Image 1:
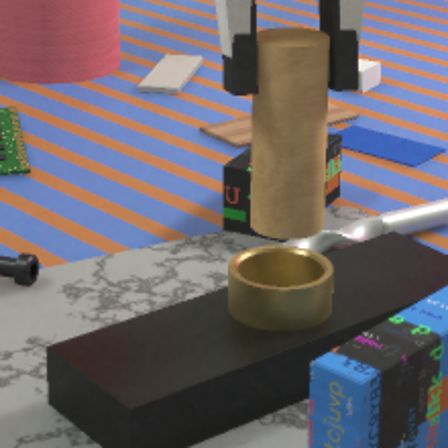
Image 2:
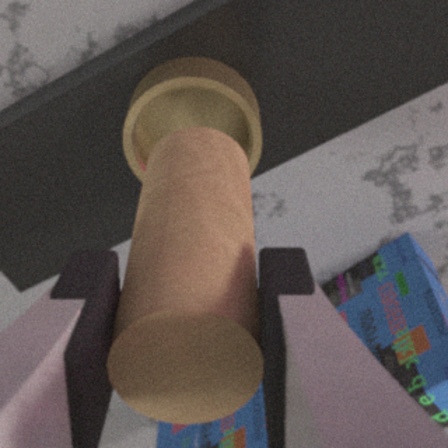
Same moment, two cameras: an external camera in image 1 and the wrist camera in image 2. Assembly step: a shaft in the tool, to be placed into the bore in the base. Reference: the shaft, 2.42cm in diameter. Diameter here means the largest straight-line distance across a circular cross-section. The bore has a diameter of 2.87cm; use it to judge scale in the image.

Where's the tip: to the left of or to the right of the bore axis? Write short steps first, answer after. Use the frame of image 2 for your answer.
Tip at (198, 173), bore at (192, 142)
Gap along the axis ≈ 15.3 mm
Pushed straight in, it lands at (199, 145)
Its miss has a component of 7.3 px to the right
Scale that way ≈ 3.97 px/mm
Offset = 7.3 / 3.97 = 1.8 mm
Answer: Right
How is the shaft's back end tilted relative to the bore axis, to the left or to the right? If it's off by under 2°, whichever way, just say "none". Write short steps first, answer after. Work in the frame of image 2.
Tip at (198, 173)
50 mm back along its center line: (189, 311)
If it were straight, that would be at (189, 311)
The difference has a component of 0.0 px to the left
At about 5.81 px/mm, that's 0.0 / 5.81 = 0.0 mm
Its back end leans asin(0.0 / 50) = 0° that way
Answer: none
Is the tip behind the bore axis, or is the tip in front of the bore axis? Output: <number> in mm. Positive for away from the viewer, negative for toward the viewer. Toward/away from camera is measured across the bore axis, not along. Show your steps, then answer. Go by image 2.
Image 2: tip at (198, 173), bore at (192, 142)
Image 1: tip at (287, 224), bore at (280, 266)
Let g be the gap along the axis, d the offset away from image 2's camera, and s the offset to the right in image 2
s ≈ 1.8 mm
In image 2 it looks 7.1 mm out along the axis: 0.44 g + 0.9 d - 0.01 s = 7.1
In image 1 it looks 13.8 mm out along the axis: 0.91 g - 0.42 d + 0.05 s = 13.8
Solving: g = 15.3 mm, d = 0.4 mm
Answer: 0.4
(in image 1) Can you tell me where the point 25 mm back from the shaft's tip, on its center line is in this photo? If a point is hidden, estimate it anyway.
(288, 153)
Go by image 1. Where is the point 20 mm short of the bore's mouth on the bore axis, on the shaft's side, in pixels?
(281, 211)
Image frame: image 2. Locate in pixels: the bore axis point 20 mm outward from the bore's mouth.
(189, 181)
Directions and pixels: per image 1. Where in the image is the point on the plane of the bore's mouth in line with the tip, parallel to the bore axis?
(286, 267)
